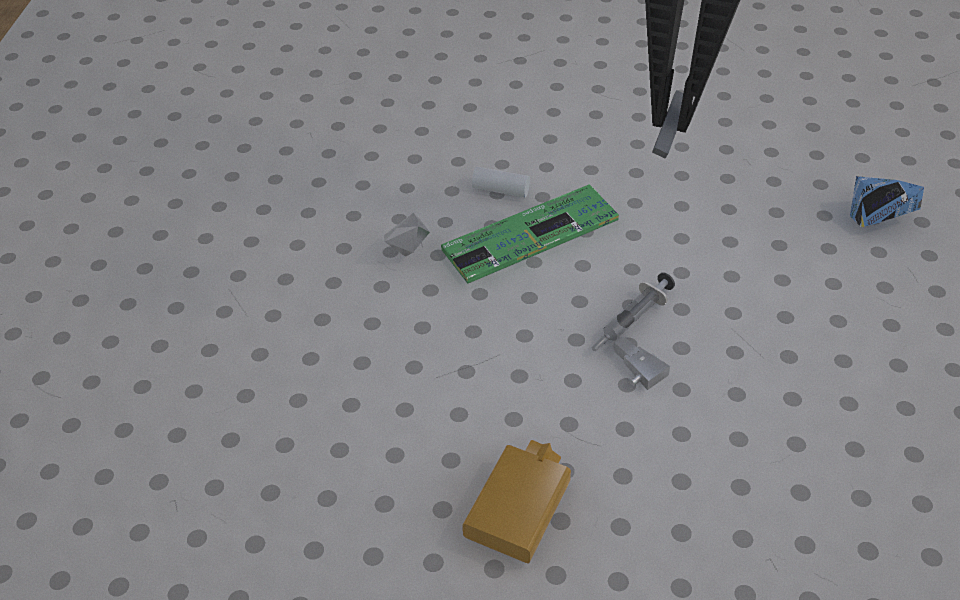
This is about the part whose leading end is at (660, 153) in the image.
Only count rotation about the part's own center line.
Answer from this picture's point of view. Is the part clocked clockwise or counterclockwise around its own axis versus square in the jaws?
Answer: Clockwise

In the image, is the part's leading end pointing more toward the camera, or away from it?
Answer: Toward

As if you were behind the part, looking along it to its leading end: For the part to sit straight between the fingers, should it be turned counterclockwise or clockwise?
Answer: Clockwise
